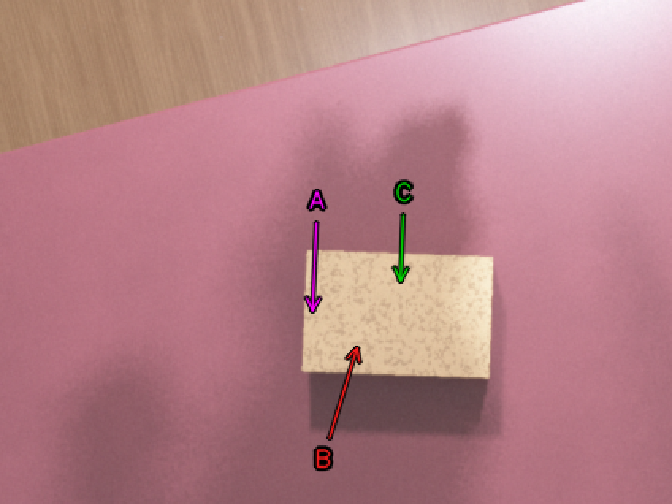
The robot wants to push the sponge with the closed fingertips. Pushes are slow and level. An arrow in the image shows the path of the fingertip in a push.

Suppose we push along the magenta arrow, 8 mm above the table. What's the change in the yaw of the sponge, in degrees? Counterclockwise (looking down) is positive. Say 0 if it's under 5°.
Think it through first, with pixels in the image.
The push goes from (316, 222) to (312, 310).
In the image, it goes mostly down.
The center of mass is at (399, 315).
The push's line passes left of the center of mass.
Pushing down, left of the center of mass, turns it counterclockwise.
Answer: 31
